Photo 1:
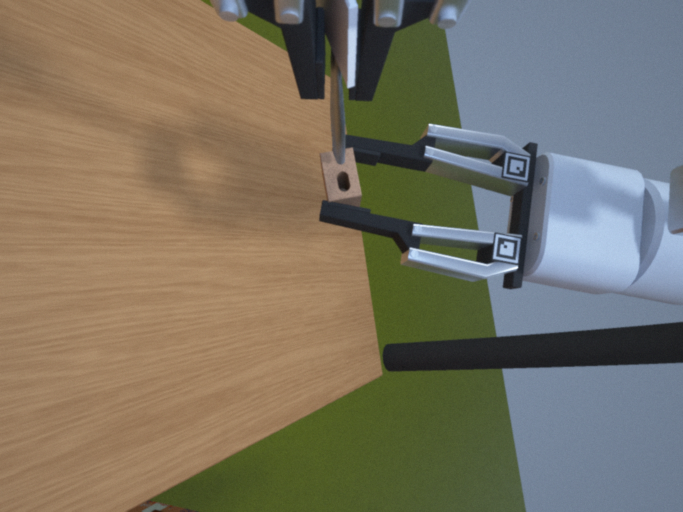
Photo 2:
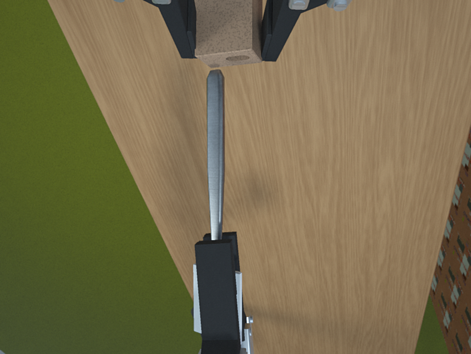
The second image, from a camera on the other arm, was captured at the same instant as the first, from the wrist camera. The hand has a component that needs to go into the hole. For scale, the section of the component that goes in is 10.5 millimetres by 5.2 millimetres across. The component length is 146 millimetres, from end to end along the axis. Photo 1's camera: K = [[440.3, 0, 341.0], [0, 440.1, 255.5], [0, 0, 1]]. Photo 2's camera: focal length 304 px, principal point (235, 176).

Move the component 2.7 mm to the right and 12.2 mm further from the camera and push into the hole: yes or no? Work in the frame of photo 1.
No. That move goes the wrong way. Twist the component 11° clockwise, as seen from its back end. Shift the component 2.7 mm to the right and 12.2 mm nearer to the camera. Then guide it straight in.

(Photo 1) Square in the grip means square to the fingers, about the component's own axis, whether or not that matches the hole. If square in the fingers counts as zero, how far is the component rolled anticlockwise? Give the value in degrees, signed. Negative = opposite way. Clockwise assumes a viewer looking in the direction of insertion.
22
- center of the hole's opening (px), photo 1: (343, 181)
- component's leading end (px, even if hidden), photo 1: (339, 158)
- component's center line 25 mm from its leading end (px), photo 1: (338, 141)
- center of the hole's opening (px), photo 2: (237, 58)
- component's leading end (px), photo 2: (215, 70)
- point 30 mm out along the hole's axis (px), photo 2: (237, 117)
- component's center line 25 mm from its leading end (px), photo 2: (215, 118)
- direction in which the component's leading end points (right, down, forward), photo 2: [0.00, -1.00, -0.06]
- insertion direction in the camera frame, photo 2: [0.00, -1.00, -0.05]
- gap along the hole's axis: 4.9 mm
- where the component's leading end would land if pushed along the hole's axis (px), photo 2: (215, 61)
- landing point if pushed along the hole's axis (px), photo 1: (339, 161)

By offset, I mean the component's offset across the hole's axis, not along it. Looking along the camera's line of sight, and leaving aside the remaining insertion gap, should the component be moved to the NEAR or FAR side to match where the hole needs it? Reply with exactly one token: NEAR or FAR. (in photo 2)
NEAR
